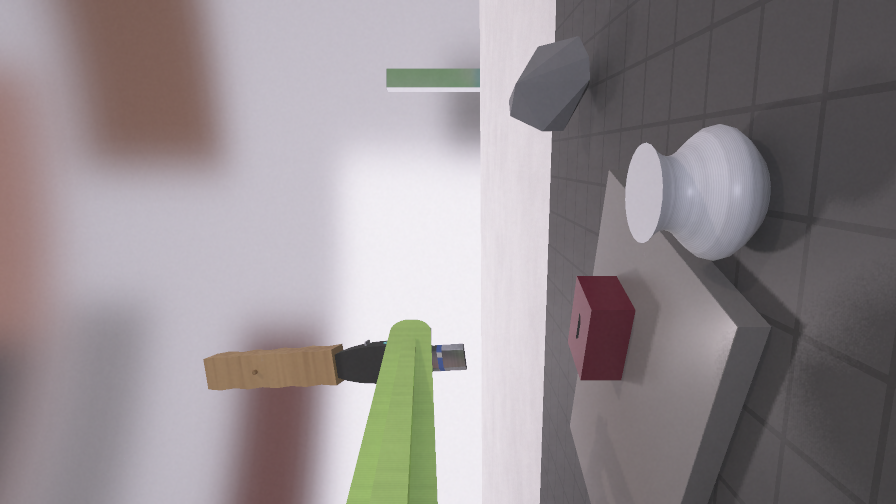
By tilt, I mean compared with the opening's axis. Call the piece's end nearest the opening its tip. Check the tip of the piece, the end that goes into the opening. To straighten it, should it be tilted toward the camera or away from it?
Away from it
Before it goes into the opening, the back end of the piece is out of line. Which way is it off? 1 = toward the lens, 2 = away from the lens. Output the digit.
2
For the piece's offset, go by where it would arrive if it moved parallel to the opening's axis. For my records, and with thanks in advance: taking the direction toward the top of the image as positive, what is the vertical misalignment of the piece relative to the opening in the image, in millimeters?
-7.0 mm
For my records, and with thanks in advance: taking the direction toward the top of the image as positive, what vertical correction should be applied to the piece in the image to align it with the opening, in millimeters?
+7.0 mm
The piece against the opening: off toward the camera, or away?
away
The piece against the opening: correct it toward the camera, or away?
toward the camera
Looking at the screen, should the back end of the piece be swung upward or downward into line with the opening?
upward
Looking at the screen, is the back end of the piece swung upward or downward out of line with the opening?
downward
